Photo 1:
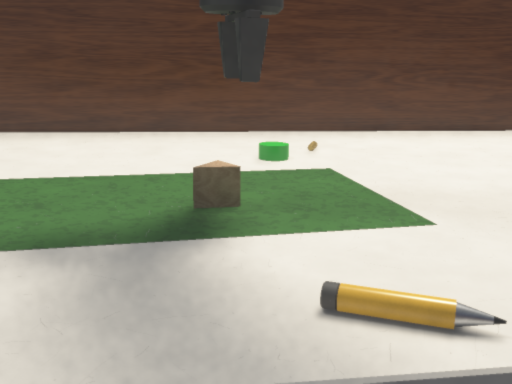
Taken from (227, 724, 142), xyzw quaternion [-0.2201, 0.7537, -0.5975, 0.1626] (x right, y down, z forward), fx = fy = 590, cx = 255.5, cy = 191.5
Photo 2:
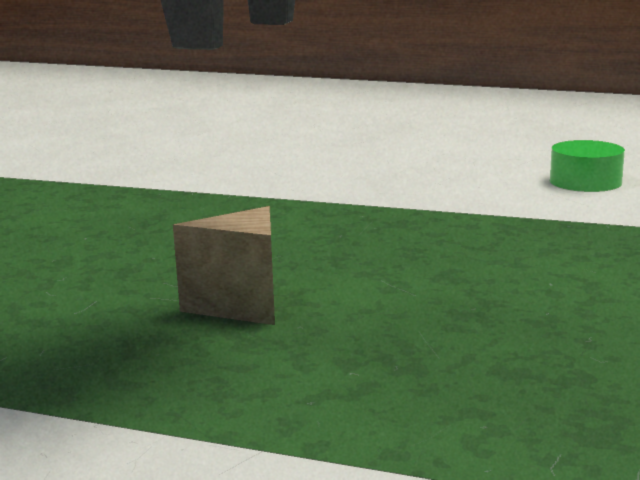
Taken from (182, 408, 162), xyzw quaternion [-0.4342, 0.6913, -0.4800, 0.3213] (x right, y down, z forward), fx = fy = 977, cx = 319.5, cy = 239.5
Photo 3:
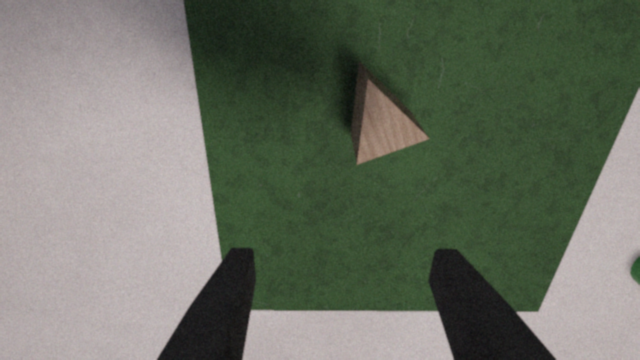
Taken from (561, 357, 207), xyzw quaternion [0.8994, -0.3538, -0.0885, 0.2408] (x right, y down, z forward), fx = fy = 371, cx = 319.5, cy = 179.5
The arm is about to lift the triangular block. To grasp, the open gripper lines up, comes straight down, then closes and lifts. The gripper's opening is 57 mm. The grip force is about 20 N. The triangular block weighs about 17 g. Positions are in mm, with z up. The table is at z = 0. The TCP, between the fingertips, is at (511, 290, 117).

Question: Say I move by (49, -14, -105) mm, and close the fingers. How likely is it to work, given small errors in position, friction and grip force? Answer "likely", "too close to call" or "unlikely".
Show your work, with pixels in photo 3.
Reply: Open fingertips: (363, 95) and (469, 97)
Their height above the table: 12 mm
Way in: a finger hits the triangular block at (370, 100).
Answer: unlikely
